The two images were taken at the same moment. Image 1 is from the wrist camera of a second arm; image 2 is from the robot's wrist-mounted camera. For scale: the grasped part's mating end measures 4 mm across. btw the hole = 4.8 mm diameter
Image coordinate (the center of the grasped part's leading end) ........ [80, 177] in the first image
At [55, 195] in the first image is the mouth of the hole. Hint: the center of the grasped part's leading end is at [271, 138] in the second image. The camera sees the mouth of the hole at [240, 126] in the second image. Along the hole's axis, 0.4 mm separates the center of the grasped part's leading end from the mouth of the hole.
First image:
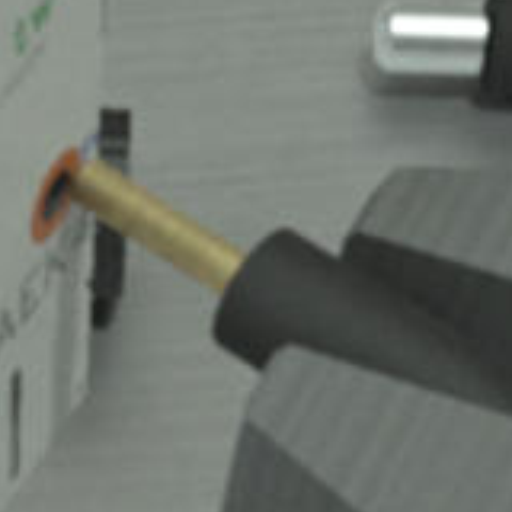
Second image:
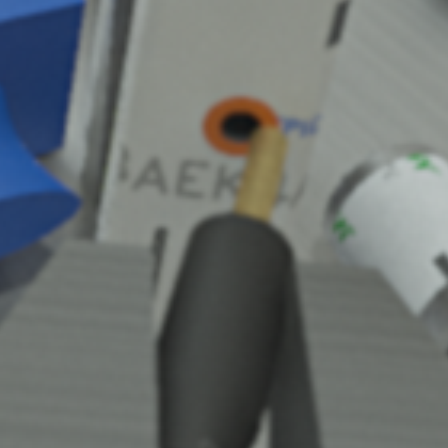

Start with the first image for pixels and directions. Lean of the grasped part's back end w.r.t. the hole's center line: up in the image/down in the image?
down

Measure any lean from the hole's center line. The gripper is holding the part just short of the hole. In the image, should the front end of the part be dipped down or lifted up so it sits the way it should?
down
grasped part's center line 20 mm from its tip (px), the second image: [236, 270]
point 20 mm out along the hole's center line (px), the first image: [280, 288]

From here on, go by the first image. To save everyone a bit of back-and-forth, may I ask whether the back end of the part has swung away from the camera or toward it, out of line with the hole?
Toward

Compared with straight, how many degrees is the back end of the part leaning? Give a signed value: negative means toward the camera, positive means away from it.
-7.8°
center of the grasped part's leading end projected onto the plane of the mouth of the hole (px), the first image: [75, 175]

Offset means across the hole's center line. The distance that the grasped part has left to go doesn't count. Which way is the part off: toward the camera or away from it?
Away from the camera, 2.8 mm.
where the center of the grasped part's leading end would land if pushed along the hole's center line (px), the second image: [271, 135]
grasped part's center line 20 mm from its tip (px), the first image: [275, 300]
